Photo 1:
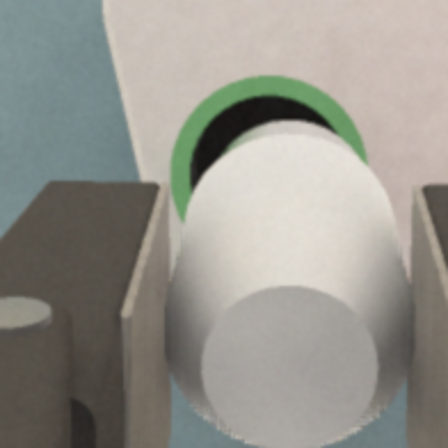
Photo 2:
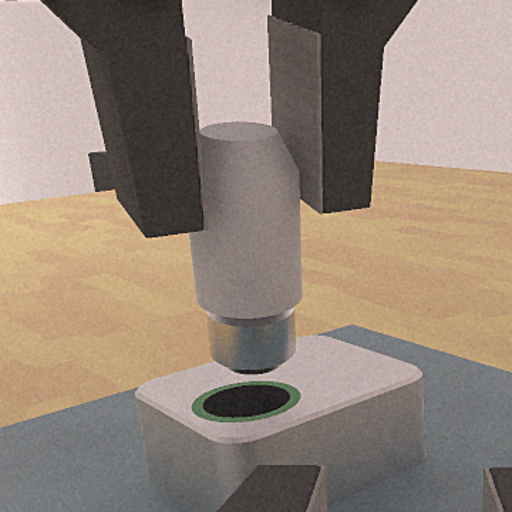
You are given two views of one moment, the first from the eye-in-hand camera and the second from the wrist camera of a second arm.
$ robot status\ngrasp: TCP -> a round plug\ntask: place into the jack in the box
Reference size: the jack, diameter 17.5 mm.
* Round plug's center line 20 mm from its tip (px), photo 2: (247, 265)
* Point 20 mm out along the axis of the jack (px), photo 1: (267, 194)
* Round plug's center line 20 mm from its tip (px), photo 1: (289, 258)
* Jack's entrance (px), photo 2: (246, 400)
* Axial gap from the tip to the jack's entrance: 9 mm
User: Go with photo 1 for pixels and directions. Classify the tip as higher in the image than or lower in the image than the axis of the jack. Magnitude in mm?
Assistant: 1 mm lower
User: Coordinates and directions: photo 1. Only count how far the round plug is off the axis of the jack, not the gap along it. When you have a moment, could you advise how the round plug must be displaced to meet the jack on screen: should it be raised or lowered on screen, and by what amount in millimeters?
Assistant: Raised, 1 mm
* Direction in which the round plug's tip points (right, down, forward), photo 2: [-0.04, 0.85, 0.53]
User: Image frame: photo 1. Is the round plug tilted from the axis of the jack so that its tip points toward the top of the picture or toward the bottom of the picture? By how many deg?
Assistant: 11 deg up
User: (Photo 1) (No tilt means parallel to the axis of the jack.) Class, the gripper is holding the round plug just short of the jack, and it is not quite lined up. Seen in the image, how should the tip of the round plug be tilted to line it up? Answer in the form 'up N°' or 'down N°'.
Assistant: down 11°
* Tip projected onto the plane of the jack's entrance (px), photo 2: (258, 399)
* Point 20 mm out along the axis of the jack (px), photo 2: (234, 304)
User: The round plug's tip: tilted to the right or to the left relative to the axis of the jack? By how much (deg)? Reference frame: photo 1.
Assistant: 0 deg
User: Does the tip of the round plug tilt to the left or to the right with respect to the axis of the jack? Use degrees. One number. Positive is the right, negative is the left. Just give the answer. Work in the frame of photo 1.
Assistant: 0
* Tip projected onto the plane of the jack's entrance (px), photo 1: (288, 185)
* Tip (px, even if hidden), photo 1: (289, 193)
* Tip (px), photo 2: (253, 359)
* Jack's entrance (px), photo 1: (269, 174)
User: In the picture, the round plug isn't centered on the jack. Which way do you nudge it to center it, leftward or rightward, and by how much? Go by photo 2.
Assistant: Leftward, 2 mm
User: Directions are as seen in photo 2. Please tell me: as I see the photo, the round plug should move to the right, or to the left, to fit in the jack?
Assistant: To the left
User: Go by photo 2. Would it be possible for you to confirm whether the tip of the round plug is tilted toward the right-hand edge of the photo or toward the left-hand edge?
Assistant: It is tilted toward the left-hand edge.
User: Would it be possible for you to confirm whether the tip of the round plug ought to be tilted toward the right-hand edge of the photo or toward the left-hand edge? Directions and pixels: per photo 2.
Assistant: It ought to be tilted toward the right-hand edge.
